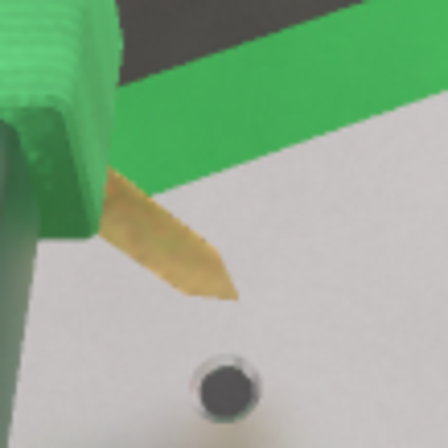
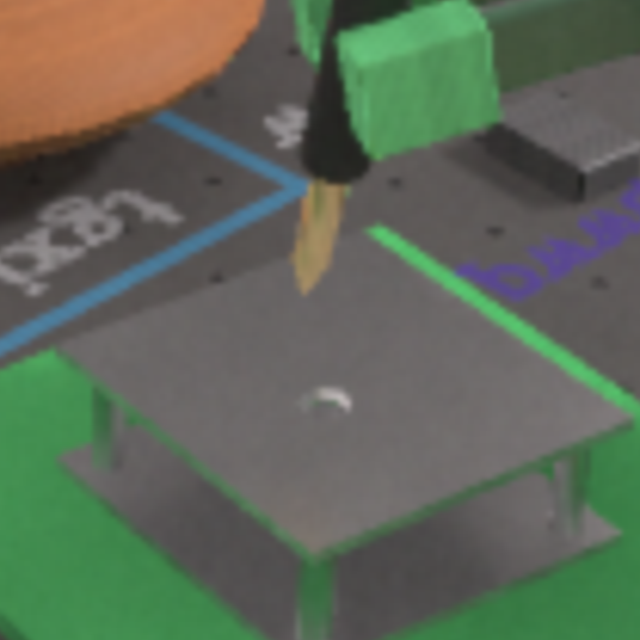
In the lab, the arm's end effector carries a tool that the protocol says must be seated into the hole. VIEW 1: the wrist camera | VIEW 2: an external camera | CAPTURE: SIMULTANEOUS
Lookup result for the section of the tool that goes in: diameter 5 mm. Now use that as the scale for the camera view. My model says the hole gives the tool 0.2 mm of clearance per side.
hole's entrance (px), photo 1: (225, 388)
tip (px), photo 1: (235, 297)
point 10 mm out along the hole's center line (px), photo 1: (213, 355)
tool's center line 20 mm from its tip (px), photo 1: (122, 214)
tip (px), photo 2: (303, 292)
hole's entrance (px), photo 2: (325, 403)
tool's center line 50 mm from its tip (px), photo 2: (357, 59)
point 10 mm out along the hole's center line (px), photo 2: (328, 344)
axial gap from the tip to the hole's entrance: 17 mm
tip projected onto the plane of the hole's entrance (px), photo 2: (298, 395)
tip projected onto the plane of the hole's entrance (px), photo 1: (253, 358)

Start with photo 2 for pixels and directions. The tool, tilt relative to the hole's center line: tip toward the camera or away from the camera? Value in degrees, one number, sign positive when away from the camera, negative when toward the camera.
20

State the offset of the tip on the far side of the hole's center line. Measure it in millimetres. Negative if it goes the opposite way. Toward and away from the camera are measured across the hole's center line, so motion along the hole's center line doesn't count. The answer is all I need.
2

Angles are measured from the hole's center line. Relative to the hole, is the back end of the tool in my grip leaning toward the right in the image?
Yes

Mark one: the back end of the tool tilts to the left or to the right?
right
